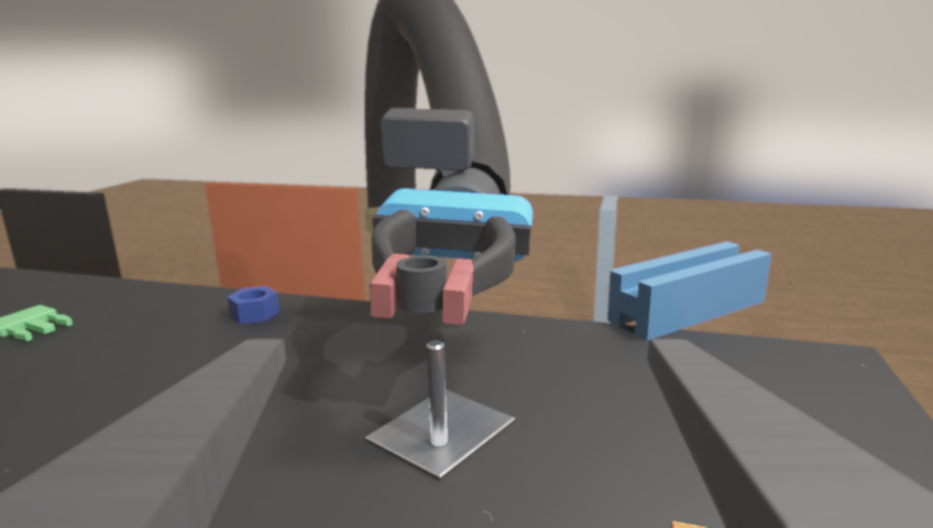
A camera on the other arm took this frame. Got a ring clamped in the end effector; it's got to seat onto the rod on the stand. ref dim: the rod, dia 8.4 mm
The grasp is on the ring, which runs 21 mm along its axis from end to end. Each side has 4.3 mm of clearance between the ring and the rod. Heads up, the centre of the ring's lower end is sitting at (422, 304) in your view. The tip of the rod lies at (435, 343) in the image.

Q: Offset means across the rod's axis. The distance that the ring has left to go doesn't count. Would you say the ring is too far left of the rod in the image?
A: Yes
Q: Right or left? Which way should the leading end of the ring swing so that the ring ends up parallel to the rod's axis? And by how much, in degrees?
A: 1° right
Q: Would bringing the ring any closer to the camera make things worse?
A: No
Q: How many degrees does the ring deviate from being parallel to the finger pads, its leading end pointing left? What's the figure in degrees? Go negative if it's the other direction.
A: -2
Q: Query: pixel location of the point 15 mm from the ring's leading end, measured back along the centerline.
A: (421, 275)
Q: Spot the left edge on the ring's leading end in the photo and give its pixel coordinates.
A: (397, 304)
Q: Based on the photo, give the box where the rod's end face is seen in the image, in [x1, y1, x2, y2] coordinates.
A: [428, 340, 441, 346]
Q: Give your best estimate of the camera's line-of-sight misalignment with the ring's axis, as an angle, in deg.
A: 68
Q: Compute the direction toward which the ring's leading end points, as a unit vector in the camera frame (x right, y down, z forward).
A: [0.01, 0.95, 0.32]
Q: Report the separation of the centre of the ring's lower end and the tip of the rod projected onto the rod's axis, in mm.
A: 14
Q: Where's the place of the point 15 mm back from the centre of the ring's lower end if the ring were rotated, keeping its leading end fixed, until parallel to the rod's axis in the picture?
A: (421, 275)
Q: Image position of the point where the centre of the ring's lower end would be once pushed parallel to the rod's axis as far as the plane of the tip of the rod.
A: (423, 330)
